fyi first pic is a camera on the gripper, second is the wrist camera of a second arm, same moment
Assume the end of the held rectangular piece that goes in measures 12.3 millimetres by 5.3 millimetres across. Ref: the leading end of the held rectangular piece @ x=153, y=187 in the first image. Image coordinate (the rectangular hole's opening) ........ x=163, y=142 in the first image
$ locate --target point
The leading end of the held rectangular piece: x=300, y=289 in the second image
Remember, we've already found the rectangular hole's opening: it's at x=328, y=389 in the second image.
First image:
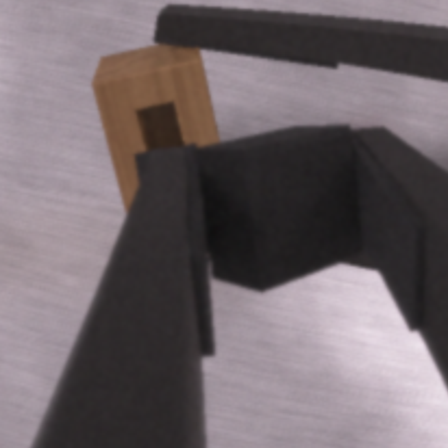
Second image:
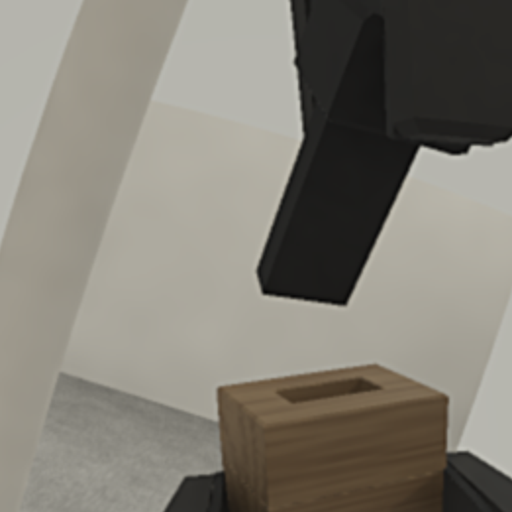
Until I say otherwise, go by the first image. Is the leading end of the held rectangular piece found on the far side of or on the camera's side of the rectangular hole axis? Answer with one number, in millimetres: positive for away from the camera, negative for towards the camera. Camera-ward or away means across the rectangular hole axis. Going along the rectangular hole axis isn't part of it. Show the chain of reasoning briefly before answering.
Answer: The first image: leading end at x=153, y=187, rectangular hole at x=163, y=142
The second image: leading end at x=300, y=289, rectangular hole at x=328, y=389
Let g be the gap along the axis, d the offset away from the first image's camera, and s the offset to the right in the first image
s ≈ -1.8 mm
In the first image it looks 7.3 mm out along the axis: 0.31 g + 0.95 d + 0.02 s = 7.3
In the second image it looks 13.8 mm out along the axis: 0.96 g - 0.06 d - 0.27 s = 13.8
Solving: g = 14.1 mm, d = 3.1 mm
So: 3.1
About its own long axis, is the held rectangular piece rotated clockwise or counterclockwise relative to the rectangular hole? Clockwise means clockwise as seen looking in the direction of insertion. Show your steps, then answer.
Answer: Across its leading end, its midline runs from x=147, y=150 to x=159, y=223
Matched to the rectangular hole, that would run from x=143, y=151 to x=163, y=221
So it's rolled about 7° clockwise
So: clockwise
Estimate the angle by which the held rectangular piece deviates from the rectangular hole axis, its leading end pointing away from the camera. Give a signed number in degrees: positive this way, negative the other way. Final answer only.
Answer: 17
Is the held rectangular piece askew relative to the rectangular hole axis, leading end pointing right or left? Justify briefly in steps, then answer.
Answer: Leading end at x=153, y=187
30 mm back along its center line: x=263, y=200
If it were straight, that would be at x=152, y=272
The difference has a component of 112.3 px right
At about 7.71 px/mm, that's 112.3 / 7.71 = 14.6 mm
Its back end leans asin(14.6 / 30) = 29° that way, so its leading end points left
So: left
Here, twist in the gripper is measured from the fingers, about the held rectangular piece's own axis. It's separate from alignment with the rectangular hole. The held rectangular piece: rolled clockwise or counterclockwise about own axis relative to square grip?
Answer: counterclockwise
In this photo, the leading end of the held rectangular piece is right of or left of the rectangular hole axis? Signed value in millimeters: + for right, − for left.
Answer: -1.8
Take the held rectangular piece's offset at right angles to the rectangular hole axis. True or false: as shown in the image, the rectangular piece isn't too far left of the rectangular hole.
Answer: False
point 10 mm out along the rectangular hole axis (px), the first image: x=164, y=160
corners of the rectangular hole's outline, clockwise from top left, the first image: x=135, y=110, x=174, y=102, x=190, y=173, x=153, y=181
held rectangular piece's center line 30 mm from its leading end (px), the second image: x=381, y=92
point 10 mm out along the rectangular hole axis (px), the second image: x=327, y=319
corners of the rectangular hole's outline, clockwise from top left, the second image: x=273, y=390, x=360, y=377, x=384, y=388, x=293, y=403
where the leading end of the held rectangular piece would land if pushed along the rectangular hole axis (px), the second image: x=304, y=387
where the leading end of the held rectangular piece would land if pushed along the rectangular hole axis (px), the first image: x=153, y=159
